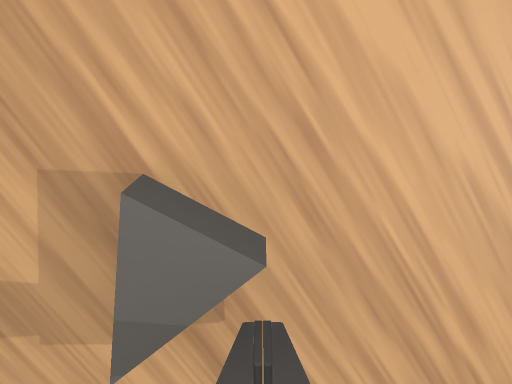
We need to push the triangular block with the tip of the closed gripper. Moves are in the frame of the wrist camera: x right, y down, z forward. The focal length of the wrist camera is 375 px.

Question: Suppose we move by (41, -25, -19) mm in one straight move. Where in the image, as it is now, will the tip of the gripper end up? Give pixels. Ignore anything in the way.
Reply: (465, 245)

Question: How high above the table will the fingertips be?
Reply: 19 mm

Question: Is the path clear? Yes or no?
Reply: Yes

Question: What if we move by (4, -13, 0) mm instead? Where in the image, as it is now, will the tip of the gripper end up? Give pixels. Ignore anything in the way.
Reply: (278, 280)
